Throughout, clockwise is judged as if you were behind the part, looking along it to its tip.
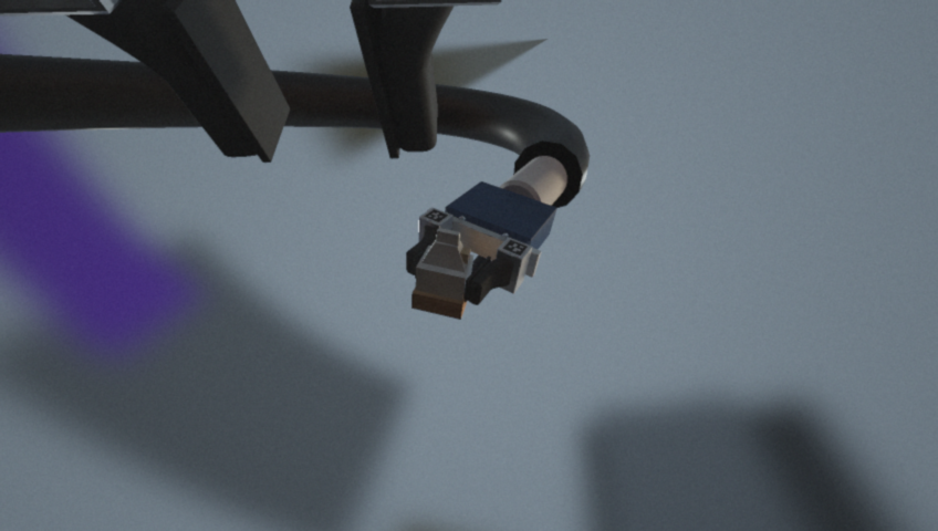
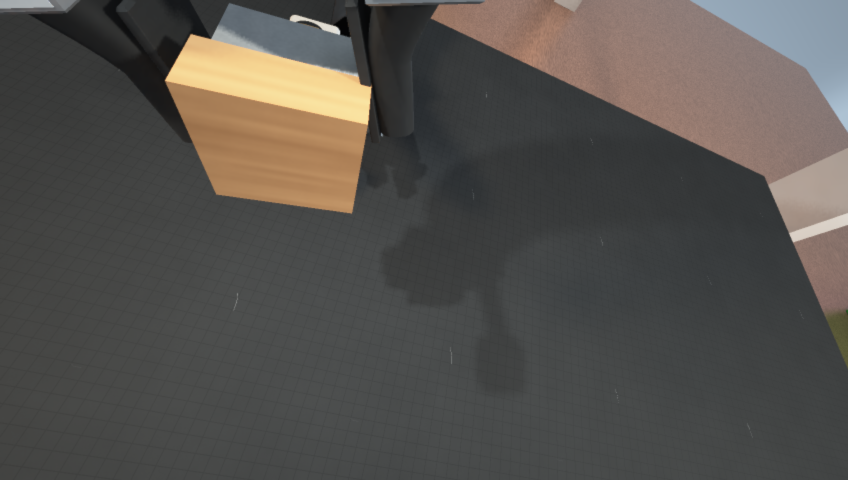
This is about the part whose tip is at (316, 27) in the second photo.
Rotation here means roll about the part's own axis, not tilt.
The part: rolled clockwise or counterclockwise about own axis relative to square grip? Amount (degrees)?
clockwise, 17°
